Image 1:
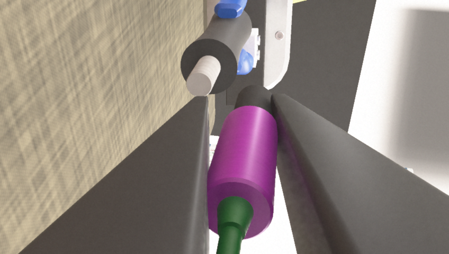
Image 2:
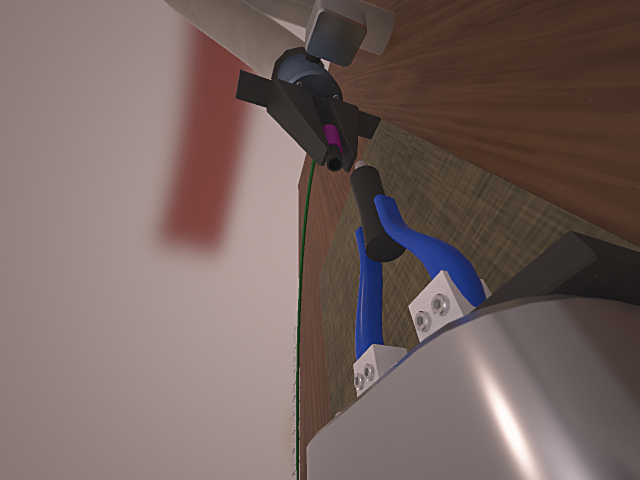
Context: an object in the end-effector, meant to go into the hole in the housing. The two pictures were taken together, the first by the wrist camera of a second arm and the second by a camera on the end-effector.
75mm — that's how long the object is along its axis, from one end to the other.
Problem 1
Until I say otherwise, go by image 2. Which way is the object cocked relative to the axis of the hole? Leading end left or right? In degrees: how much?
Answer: Right, 1 degree
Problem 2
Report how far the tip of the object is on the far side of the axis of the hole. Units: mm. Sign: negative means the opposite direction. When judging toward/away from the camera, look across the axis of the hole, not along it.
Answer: 5.7
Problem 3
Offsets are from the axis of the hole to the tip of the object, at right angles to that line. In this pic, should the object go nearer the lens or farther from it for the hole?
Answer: Nearer
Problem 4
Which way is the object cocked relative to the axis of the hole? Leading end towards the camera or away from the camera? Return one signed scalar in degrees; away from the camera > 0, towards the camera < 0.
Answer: -1
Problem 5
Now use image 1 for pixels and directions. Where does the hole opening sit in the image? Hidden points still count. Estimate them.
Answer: (255, 102)
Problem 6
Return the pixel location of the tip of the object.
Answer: (198, 84)
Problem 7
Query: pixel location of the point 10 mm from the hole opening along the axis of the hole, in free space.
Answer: (257, 89)
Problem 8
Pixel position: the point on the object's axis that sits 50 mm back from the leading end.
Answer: (222, 41)
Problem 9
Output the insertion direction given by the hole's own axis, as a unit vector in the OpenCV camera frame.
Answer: [-0.13, 0.42, -0.90]
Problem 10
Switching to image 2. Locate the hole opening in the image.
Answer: (334, 164)
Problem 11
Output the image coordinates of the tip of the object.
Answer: (360, 165)
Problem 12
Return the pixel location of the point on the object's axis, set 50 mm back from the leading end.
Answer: (375, 213)
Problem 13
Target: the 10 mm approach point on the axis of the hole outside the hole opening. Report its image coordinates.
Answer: (336, 172)
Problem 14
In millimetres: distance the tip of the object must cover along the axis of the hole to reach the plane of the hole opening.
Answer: 0.2 mm
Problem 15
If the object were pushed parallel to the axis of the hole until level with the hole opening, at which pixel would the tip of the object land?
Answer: (360, 165)
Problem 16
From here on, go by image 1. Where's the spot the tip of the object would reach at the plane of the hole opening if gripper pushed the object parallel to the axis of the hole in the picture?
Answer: (198, 85)
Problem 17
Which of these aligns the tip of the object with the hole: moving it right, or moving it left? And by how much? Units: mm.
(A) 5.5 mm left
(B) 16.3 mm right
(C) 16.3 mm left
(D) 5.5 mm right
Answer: B
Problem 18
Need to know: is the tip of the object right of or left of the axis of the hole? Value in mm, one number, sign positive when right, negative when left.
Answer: -16.3
